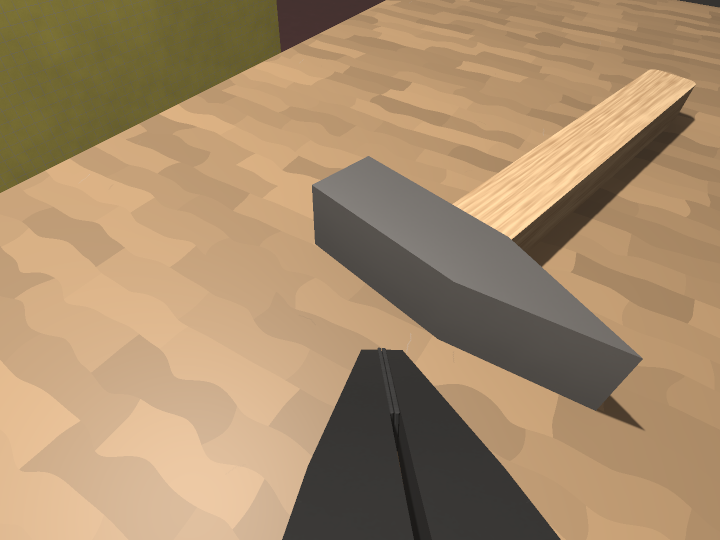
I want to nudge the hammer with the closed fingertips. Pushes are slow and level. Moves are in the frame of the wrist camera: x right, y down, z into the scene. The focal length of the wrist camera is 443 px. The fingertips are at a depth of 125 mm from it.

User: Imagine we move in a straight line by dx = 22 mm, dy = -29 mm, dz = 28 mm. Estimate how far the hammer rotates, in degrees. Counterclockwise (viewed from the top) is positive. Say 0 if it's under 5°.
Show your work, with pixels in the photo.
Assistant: The push goes from [380, 362] to [439, 262].
In the photo, it goes mostly up.
The center of mass is at [451, 245].
The push's line passes through the center of mass.
Pushing up, through the center of mass, slides it with almost no turn.
Answer: 0

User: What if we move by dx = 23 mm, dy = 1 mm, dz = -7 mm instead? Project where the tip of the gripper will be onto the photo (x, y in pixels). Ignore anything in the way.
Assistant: [470, 371]

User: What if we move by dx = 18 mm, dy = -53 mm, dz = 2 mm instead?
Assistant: [443, 175]

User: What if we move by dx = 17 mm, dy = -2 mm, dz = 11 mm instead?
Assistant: [434, 349]

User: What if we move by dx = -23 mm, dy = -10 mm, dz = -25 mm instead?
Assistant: [285, 339]
